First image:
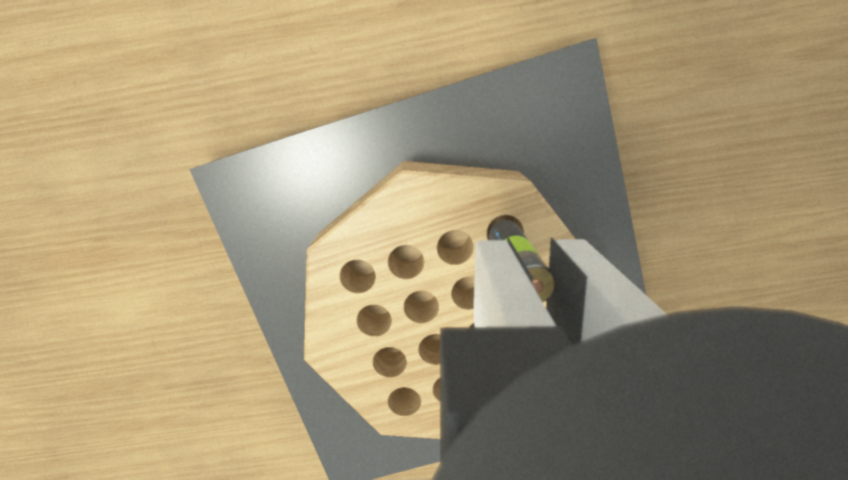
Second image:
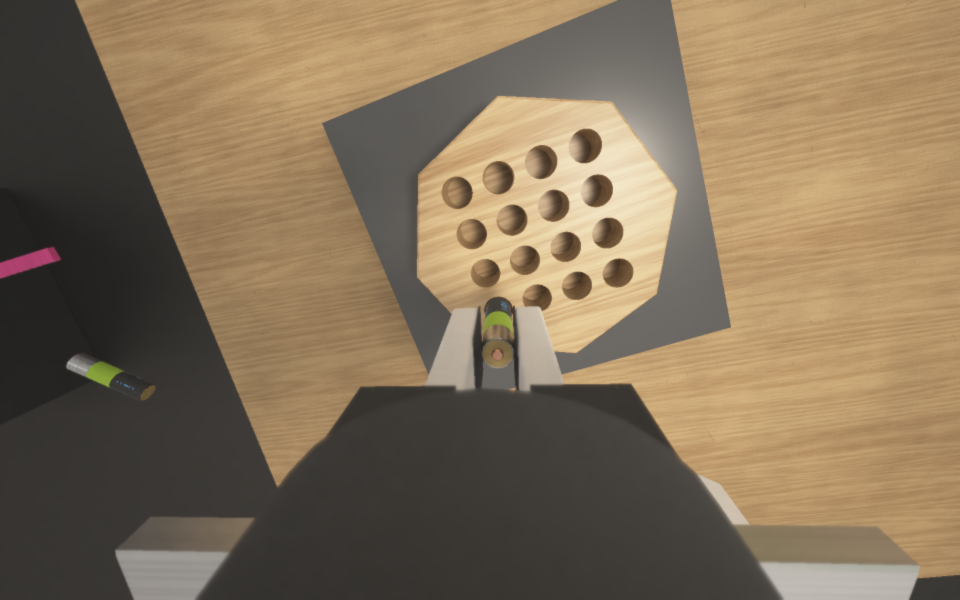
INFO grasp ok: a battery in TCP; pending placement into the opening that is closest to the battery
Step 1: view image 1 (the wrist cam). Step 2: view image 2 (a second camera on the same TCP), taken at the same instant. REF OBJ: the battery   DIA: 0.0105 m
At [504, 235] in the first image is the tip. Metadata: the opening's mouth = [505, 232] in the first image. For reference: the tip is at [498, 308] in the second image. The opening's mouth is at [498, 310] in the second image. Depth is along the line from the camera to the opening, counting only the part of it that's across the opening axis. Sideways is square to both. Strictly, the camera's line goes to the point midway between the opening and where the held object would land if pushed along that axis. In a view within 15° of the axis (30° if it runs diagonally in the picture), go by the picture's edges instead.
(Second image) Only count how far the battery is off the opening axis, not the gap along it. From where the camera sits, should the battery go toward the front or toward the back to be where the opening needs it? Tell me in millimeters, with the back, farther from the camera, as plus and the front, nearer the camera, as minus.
+0.8 mm

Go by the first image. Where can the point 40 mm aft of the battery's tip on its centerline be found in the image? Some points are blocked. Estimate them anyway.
[531, 279]

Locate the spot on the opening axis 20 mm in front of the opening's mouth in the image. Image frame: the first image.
[516, 251]

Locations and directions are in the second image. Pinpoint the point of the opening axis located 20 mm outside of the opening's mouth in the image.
[498, 327]

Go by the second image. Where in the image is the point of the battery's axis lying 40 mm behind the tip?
[497, 348]

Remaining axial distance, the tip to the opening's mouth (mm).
0.2 mm

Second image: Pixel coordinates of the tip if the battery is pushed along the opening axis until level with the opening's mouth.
[498, 308]

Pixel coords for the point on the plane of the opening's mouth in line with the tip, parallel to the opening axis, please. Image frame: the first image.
[504, 235]

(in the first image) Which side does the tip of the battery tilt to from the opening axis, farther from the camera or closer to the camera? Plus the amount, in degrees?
0 deg

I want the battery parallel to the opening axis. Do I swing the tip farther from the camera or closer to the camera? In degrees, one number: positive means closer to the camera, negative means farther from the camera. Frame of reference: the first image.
0
